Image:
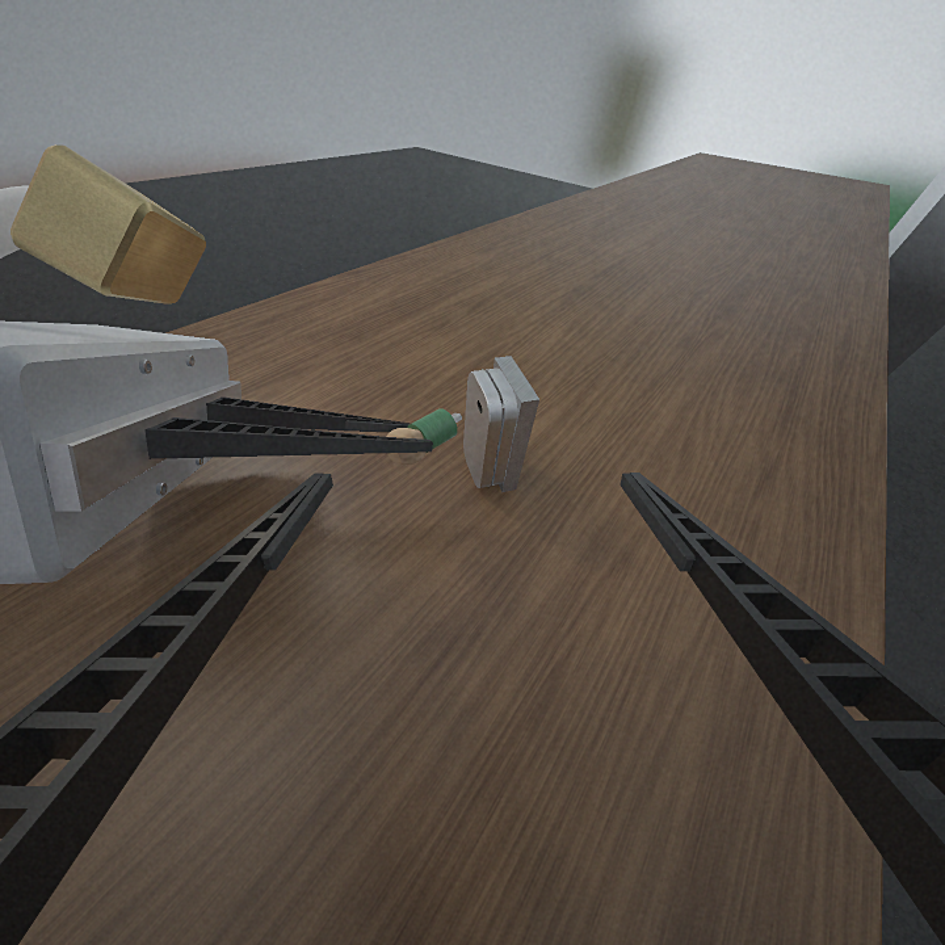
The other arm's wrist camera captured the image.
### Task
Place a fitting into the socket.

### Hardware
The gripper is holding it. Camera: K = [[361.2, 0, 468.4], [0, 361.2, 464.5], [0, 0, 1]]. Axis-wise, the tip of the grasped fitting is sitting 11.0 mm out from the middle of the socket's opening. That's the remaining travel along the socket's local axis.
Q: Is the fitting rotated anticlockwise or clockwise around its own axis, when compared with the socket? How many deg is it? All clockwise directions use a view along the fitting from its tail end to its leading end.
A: Hard to tell from this view: somewhere between 6° clockwise and 41° anticlockwise. I'd look again from closer, or from another side.
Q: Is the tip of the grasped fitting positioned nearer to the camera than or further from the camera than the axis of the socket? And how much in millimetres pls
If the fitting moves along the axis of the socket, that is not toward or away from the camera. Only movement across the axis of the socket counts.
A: Hard to tell from this view: probably between 0.0 mm and 10.0 mm further. A closer look or another angle would help.
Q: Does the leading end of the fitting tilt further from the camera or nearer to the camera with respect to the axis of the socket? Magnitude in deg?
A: 20° further
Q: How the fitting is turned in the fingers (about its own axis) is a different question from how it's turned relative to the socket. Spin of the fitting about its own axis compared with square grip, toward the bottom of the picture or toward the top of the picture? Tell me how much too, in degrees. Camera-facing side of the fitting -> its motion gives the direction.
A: Unclear from this view: somewhere between 6° up and 41° down. I'd look again from closer, or from another side.
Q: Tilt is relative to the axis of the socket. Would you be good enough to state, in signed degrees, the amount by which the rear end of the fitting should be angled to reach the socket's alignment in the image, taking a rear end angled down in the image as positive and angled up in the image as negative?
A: -17°
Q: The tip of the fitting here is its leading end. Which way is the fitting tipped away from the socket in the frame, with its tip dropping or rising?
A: rising
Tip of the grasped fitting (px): [458, 416]
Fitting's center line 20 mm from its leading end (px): [427, 433]
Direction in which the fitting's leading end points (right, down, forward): [0.73, -0.48, 0.48]
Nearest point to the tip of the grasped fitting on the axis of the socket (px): [458, 410]
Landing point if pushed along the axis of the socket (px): [478, 413]
